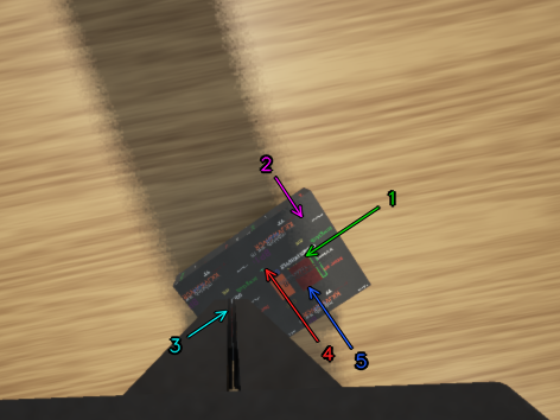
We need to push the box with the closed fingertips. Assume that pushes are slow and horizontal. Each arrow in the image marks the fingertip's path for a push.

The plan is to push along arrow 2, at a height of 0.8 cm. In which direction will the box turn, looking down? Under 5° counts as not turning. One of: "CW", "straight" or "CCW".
CW
